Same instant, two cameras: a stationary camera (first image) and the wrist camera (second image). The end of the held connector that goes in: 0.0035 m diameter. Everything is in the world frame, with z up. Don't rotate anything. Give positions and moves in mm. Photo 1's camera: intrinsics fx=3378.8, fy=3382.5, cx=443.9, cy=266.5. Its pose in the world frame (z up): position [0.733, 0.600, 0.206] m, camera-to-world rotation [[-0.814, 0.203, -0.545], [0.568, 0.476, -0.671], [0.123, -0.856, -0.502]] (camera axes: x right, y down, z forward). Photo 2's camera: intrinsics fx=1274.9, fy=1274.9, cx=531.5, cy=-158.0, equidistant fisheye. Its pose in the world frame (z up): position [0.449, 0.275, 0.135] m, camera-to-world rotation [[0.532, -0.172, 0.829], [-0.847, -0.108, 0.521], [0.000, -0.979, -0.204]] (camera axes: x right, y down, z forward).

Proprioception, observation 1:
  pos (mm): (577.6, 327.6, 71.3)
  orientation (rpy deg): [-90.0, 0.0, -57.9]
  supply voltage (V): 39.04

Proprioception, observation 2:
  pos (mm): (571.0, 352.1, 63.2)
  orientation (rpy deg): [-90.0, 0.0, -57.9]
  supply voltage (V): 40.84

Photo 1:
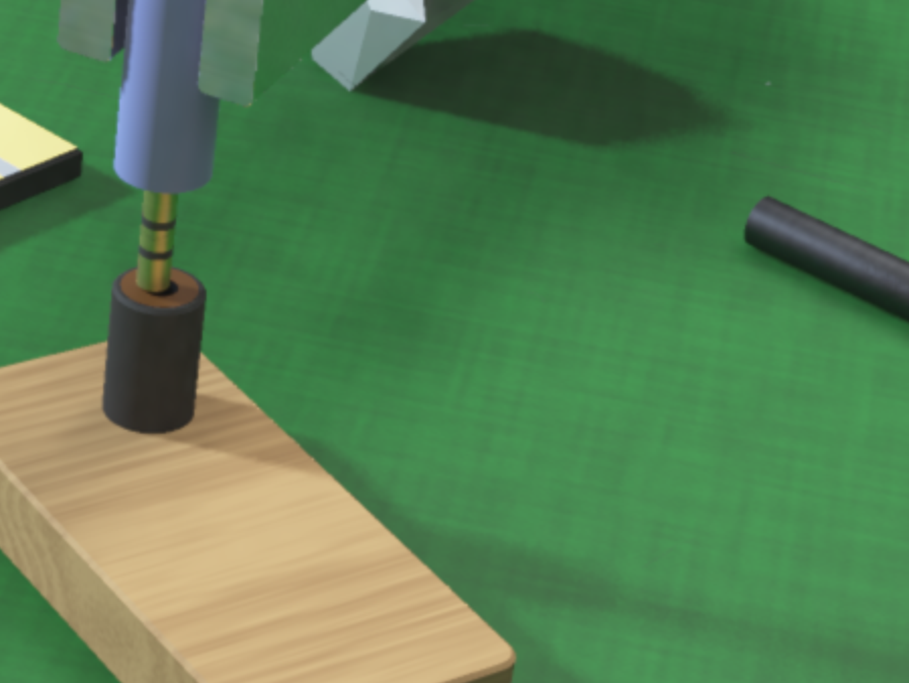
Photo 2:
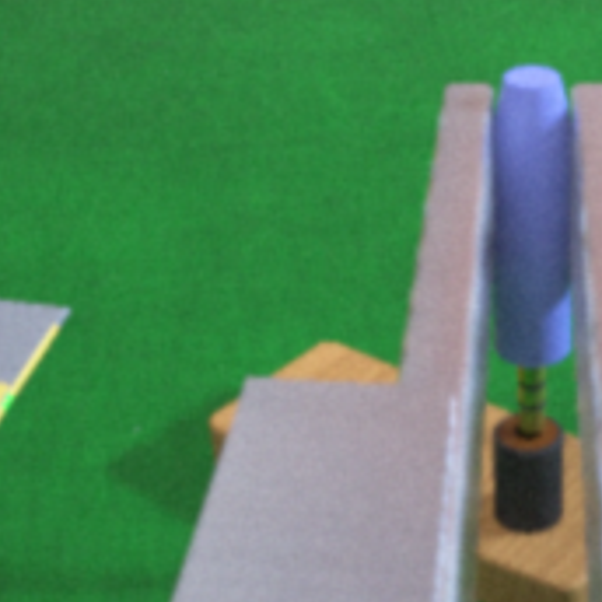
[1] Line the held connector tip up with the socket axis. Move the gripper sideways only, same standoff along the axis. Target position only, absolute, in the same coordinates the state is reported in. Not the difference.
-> (570.2, 352.2, 63.2)
